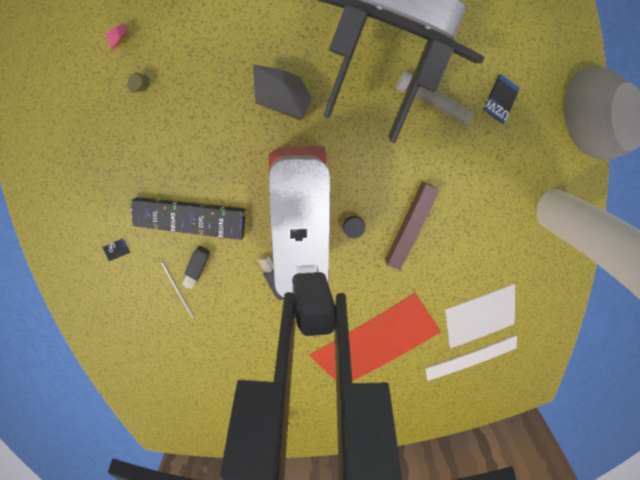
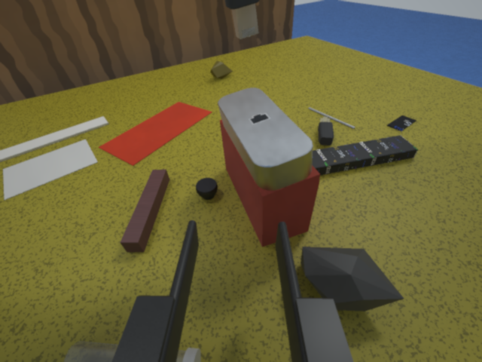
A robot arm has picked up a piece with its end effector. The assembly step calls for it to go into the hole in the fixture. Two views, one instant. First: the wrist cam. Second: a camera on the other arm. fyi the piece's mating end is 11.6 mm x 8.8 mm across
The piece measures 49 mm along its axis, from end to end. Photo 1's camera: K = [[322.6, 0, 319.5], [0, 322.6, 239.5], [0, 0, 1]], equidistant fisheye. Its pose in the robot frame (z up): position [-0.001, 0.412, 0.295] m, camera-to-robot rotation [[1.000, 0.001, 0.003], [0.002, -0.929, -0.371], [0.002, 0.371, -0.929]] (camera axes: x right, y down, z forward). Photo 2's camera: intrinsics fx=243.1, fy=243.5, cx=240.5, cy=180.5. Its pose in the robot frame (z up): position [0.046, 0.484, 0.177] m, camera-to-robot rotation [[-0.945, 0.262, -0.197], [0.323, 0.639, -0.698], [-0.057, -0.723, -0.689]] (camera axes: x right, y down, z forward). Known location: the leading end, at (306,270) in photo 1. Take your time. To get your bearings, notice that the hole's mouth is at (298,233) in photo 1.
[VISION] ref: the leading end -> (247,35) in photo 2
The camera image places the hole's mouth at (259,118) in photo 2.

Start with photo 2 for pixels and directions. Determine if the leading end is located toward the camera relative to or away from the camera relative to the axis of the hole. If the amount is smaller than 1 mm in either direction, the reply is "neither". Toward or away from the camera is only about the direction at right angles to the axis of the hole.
neither

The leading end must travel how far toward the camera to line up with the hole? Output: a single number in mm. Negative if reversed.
0.0

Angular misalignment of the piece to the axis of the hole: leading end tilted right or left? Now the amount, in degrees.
Right, 0.2°

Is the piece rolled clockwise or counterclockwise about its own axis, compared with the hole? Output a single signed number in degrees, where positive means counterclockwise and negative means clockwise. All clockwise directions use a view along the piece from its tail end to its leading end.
0.0

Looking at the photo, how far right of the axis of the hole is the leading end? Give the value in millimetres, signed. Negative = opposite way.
-0.1

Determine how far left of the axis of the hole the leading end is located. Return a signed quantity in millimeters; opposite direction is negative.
+0.1
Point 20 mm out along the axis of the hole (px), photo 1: (301,244)
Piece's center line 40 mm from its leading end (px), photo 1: (315,312)
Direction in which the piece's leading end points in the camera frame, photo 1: [-0.13, -0.37, 0.92]
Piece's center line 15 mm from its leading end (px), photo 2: (242,4)
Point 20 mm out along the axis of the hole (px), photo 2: (255,93)
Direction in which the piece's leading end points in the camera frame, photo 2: [0.18, 0.68, 0.71]
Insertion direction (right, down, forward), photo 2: [0.18, 0.68, 0.71]
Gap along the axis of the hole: 55.9 mm
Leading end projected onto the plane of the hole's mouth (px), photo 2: (259,118)
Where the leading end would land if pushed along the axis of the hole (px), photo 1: (298,233)
